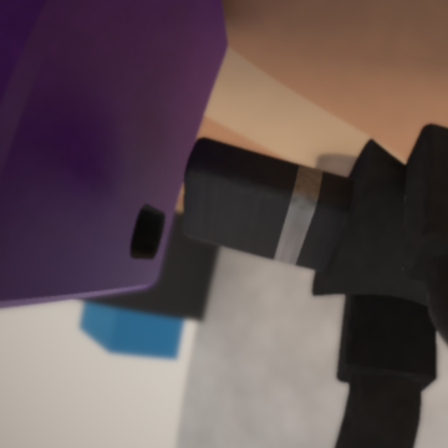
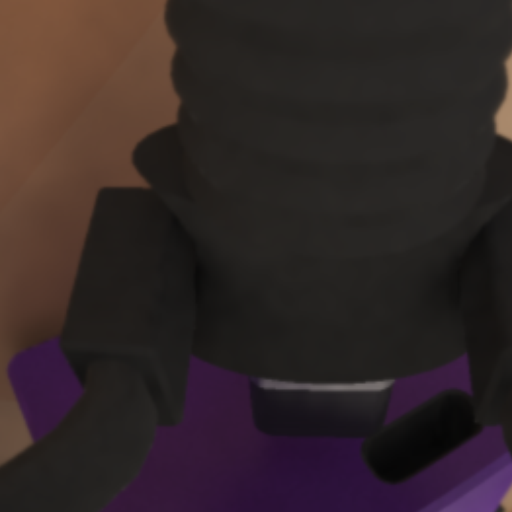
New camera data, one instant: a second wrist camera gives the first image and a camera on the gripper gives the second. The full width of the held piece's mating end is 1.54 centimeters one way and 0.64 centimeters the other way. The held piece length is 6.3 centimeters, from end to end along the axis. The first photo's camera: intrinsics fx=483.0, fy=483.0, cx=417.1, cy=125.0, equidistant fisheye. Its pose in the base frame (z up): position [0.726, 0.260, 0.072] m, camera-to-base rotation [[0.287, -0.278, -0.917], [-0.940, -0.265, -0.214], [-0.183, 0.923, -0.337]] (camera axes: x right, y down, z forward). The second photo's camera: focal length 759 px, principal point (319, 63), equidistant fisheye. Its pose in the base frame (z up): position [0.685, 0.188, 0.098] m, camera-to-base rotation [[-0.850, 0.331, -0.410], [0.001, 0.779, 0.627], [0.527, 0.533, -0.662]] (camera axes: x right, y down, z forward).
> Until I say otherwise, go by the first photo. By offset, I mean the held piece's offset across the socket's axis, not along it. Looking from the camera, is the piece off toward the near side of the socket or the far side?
Near side

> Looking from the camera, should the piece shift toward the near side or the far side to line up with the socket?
Far side
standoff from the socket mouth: 7 mm
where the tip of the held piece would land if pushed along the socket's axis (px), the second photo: (318, 435)
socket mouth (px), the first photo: (149, 233)
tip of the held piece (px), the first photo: (190, 187)
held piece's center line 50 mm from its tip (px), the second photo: (339, 88)

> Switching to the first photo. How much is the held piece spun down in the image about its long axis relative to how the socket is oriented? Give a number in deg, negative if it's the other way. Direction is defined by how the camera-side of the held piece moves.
-32.2
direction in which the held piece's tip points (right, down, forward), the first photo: [-0.93, -0.27, -0.25]
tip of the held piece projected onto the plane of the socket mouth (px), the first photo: (143, 173)

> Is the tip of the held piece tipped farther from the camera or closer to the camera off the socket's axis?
closer
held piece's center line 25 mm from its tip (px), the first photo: (377, 237)
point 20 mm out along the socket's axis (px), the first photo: (277, 270)

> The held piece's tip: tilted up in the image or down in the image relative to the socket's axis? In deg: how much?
0.0°
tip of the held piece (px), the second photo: (318, 414)
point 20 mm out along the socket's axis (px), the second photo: (445, 361)
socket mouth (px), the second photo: (424, 435)

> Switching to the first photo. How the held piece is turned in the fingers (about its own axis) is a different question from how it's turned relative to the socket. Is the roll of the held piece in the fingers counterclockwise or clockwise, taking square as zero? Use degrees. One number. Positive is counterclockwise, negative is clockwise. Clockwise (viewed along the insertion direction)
0.0

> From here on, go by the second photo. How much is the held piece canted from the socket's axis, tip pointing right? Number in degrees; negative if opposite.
-1.5

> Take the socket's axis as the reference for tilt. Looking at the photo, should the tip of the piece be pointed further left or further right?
It should be pointed further right.
